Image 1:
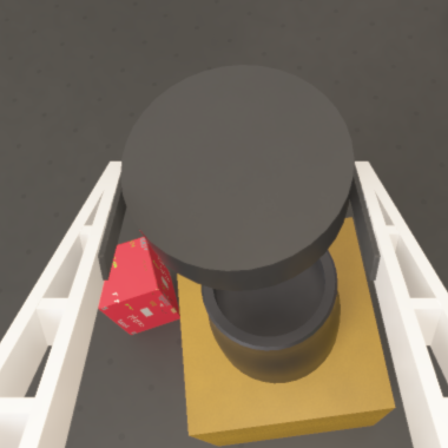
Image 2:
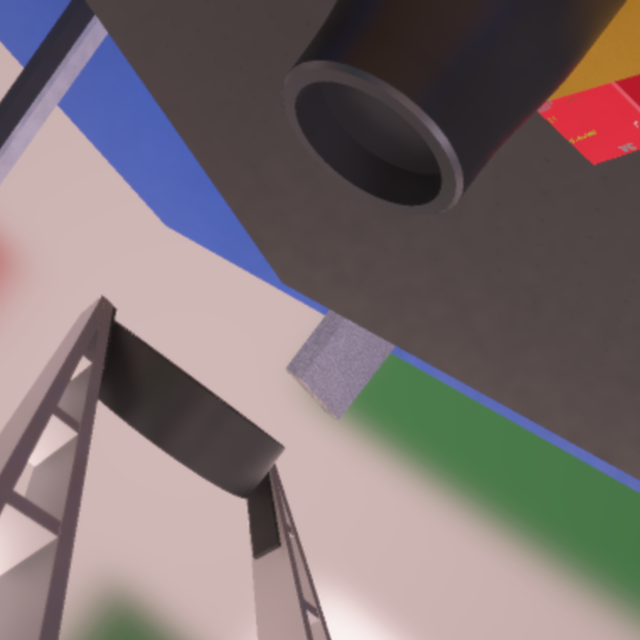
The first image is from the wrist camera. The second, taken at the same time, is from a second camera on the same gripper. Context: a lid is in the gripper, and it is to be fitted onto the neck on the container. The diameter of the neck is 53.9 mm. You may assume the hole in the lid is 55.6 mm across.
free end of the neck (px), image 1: [268, 279]
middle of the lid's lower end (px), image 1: [241, 187]
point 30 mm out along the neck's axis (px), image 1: [262, 253]
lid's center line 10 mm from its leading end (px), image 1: [237, 171]
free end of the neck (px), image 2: [364, 148]
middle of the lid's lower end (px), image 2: [196, 380]
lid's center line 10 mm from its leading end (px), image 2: [174, 410]
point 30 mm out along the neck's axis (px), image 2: [294, 243]
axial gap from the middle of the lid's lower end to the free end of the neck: 74 mm
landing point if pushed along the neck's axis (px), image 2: [362, 157]
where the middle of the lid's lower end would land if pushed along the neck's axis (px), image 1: [260, 271]
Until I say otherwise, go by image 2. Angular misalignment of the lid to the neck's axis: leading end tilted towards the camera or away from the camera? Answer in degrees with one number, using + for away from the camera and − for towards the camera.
0
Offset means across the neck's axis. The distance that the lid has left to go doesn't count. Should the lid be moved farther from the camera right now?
No
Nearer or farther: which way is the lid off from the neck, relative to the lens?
Farther
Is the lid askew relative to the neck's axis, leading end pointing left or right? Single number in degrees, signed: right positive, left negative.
0
